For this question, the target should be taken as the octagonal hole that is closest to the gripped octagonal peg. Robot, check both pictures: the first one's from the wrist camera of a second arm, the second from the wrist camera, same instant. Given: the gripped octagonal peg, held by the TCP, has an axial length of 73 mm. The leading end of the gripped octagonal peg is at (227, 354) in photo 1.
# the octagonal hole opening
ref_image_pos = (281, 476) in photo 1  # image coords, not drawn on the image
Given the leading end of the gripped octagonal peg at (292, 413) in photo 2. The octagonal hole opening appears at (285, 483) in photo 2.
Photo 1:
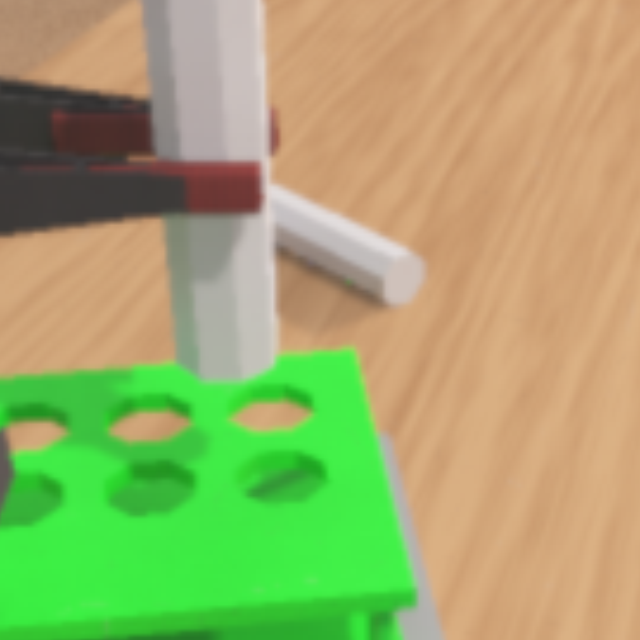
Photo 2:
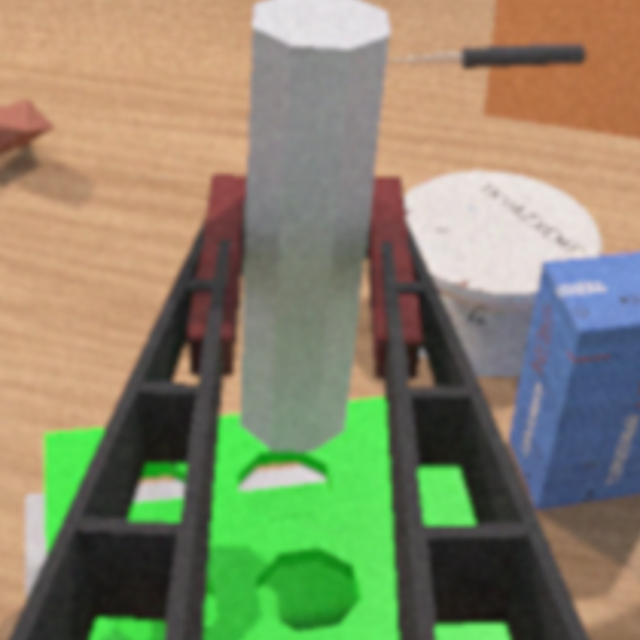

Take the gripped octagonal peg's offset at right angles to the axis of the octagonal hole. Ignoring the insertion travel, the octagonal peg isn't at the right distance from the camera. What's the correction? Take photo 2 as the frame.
Move it farther from the camera.

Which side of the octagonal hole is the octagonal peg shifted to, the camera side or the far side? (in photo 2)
The camera side, 8.6 mm.

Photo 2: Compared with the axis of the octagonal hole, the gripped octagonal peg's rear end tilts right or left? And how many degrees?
2.6 deg right

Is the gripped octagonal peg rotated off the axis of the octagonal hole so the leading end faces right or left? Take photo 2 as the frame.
Left

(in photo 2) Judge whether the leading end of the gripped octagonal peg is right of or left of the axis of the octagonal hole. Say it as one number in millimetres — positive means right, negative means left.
1.4
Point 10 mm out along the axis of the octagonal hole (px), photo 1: (278, 434)
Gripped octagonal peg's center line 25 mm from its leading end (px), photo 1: (218, 233)
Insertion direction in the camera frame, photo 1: [0.02, 0.81, 0.59]
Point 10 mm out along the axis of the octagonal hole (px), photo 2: (284, 449)
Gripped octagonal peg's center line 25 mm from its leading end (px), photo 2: (300, 301)
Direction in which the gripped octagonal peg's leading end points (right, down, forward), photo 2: [-0.07, 0.83, 0.56]
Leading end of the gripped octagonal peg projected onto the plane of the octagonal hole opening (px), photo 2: (292, 516)
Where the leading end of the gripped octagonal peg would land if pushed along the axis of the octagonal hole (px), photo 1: (237, 480)
